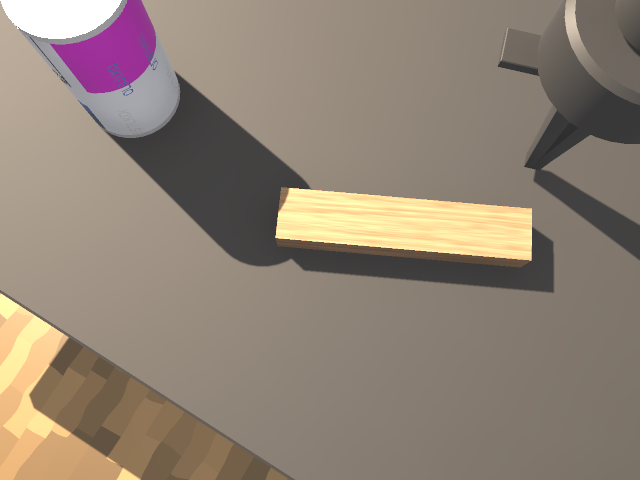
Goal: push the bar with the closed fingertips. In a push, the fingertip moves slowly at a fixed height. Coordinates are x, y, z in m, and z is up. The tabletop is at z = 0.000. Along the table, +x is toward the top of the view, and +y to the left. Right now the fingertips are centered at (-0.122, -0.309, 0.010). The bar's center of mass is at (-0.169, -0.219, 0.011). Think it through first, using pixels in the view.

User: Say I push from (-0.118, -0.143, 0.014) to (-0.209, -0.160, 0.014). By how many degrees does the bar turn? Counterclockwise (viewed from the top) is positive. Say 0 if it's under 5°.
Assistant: Center of mass: (402, 227)
Path: (287, 153) to (311, 287)
Looking along the push, its line passes 0.066 m right of the center of mass.
Pushing on the right turns it counterclockwise.
Answer: 38
